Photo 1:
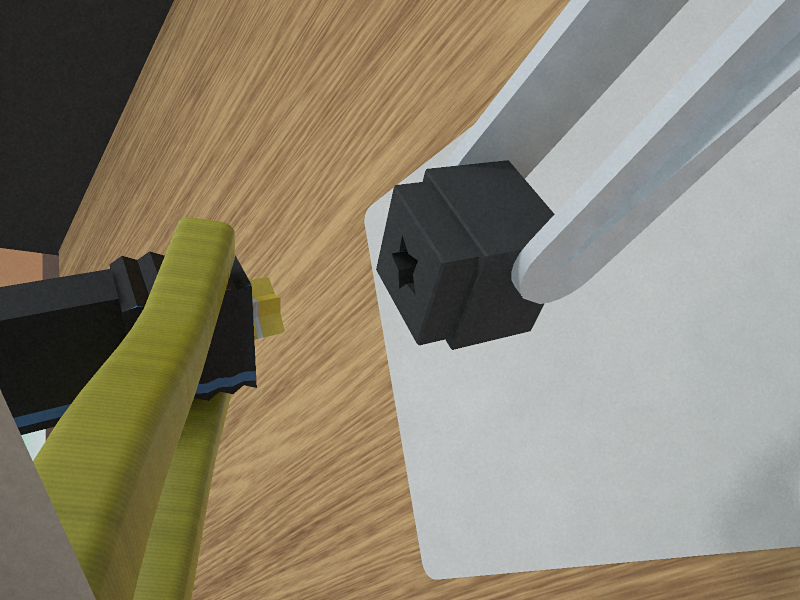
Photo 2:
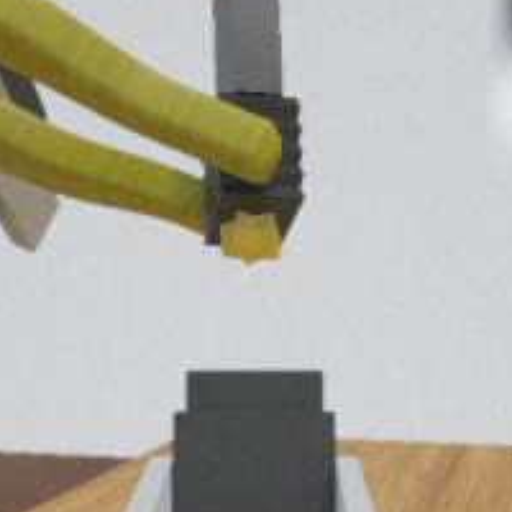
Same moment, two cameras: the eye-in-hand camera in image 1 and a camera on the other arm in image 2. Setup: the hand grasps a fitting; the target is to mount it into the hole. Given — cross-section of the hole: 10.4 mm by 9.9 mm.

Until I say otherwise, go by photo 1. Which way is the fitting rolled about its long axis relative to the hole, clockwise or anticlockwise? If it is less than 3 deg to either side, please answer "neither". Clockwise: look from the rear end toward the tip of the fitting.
Anticlockwise

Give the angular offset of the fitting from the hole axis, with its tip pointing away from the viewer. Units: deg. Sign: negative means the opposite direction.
2

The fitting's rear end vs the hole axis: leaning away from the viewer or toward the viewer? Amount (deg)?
2 deg toward

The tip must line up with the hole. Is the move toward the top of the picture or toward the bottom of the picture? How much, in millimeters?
2.8 mm up

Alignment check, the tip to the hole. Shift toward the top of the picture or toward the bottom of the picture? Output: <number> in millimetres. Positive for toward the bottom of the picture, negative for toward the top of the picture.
-2.8

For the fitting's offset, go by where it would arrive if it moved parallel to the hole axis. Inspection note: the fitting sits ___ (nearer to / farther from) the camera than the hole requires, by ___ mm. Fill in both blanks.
Farther from, 2.0 mm

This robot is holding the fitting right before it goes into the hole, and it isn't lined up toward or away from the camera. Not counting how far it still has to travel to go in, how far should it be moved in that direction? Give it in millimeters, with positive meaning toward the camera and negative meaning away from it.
+2.0 mm
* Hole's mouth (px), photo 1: [404, 266]
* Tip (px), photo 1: [275, 307]
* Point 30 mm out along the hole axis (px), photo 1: [226, 297]
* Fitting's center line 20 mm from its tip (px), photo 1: [141, 335]
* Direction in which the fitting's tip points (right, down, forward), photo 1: [0.88, -0.20, 0.42]
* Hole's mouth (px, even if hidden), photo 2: [256, 388]
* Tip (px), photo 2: [252, 254]
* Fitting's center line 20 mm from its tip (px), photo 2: [248, 137]
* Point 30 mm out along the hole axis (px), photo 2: [257, 201]
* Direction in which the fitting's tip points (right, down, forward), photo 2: [0.04, 0.98, -0.19]
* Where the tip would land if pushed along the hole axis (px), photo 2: [252, 394]
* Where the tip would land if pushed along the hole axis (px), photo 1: [403, 283]

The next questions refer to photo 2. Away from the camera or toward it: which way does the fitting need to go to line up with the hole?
toward

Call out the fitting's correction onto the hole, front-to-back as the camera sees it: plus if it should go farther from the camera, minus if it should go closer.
-3.3 mm

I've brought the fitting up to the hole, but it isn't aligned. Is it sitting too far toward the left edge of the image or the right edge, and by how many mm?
The left edge, 0.7 mm
